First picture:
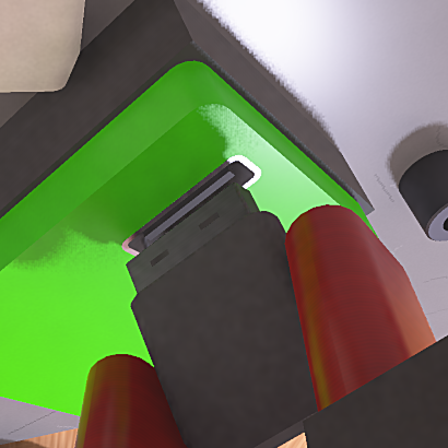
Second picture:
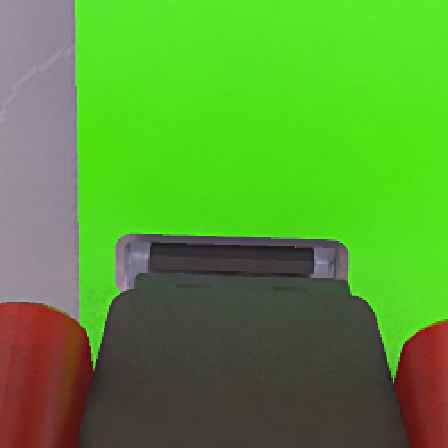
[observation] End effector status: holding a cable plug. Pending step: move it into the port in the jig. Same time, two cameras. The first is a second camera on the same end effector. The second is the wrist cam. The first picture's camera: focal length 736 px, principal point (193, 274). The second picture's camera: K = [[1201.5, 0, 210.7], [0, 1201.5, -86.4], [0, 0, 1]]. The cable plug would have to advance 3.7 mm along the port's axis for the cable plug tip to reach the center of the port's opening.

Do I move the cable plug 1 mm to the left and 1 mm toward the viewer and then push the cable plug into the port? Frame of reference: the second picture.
Not yet. Tilt the cable plug's tail end 9° away from the viewer, pivoting on its tip. Then make that move, and push it straight in.
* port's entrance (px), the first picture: (190, 210)
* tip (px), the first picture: (186, 228)
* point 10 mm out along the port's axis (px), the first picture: (208, 256)
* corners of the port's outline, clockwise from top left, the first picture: (125, 245), (236, 158), (257, 174), (148, 257)
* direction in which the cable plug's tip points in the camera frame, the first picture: [-0.37, -0.82, 0.45]
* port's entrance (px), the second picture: (231, 268)
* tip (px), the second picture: (241, 298)
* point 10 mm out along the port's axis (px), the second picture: (229, 320)
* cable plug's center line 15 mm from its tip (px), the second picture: (242, 365)
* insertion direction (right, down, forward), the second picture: [0.03, -0.26, 0.96]
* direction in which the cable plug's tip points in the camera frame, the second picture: [0.02, -0.12, 0.99]
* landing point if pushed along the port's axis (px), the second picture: (241, 279)
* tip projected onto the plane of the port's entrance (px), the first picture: (179, 211)
